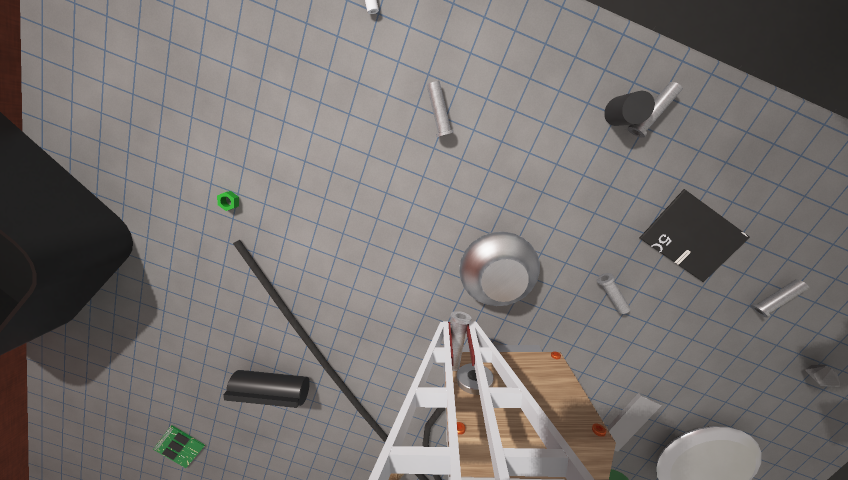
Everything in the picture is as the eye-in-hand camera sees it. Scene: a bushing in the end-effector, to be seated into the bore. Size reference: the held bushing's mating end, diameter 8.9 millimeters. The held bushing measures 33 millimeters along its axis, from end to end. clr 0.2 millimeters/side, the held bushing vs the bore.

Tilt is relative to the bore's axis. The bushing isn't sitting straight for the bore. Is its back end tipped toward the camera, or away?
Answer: Away
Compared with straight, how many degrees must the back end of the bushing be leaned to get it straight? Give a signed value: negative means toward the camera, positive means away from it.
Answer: -6°
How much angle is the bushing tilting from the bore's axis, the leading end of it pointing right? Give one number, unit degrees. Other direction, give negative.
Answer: -9
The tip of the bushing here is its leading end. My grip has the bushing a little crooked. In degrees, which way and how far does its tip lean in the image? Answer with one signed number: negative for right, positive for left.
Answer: 9°
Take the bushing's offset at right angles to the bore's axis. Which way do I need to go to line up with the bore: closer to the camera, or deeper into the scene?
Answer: Deeper into the scene.
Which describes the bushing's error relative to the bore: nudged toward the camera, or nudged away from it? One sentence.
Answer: It's nudged toward the camera.
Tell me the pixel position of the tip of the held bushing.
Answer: (451, 366)
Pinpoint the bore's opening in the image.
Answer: (475, 375)
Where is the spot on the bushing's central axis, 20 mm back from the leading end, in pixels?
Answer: (457, 336)
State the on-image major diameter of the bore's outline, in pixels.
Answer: 15
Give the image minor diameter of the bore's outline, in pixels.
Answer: 11
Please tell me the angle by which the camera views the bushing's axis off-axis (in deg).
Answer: 56
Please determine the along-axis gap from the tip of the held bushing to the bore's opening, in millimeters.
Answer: 9.3
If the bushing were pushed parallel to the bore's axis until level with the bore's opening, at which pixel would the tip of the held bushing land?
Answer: (452, 379)
